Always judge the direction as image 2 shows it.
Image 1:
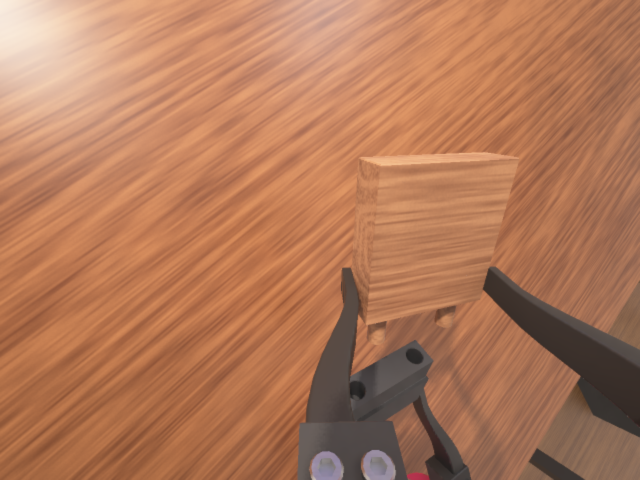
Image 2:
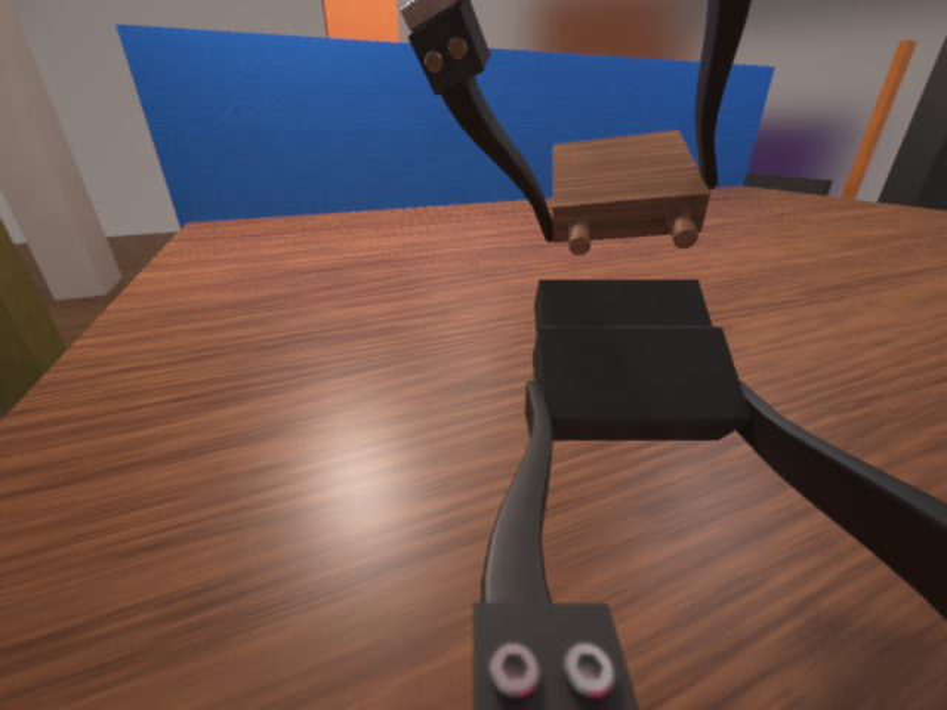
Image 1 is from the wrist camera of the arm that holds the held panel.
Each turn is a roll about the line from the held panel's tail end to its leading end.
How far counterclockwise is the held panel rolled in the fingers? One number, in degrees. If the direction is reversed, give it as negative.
-16
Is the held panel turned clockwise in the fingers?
Yes
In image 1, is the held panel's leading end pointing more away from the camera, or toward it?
Away
